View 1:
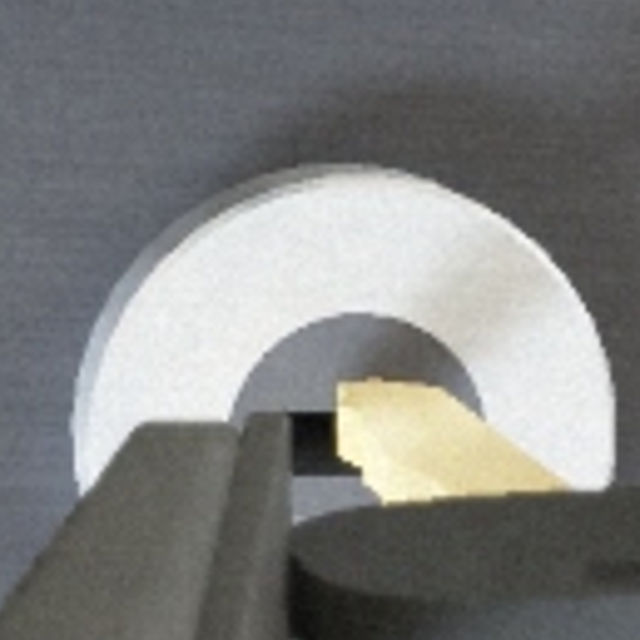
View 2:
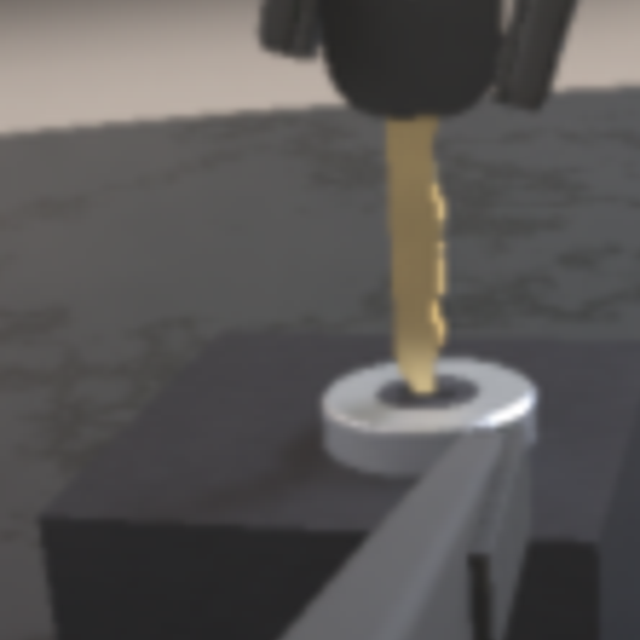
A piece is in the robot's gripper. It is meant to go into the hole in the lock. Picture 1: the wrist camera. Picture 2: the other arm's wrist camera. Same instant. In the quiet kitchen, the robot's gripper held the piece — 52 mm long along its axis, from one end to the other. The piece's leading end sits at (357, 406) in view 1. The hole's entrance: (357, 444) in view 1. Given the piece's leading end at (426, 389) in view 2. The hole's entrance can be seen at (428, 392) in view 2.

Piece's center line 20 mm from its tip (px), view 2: (419, 223)
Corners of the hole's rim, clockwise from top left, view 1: (284, 410), (433, 415), (429, 478), (280, 474)

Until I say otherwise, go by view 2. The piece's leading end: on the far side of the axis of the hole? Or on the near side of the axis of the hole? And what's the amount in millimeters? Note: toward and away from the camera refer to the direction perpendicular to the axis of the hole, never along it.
2.0 mm to the near side

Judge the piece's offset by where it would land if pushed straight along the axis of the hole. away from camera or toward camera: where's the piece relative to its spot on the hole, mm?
toward camera, 2.0 mm
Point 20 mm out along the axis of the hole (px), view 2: (420, 228)
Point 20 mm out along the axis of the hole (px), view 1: (444, 520)
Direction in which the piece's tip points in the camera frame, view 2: [-0.01, 0.94, 0.35]

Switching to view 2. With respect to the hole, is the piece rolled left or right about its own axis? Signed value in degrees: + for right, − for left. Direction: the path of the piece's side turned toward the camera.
5.1
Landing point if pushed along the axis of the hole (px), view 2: (427, 398)

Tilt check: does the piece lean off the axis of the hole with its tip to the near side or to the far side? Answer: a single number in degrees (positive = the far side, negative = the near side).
-0.2
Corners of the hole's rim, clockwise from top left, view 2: (402, 387), (459, 388), (454, 397), (396, 395)
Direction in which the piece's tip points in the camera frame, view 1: [-0.23, -0.15, 0.96]
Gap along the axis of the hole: 1.1 mm
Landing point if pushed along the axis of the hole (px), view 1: (353, 402)
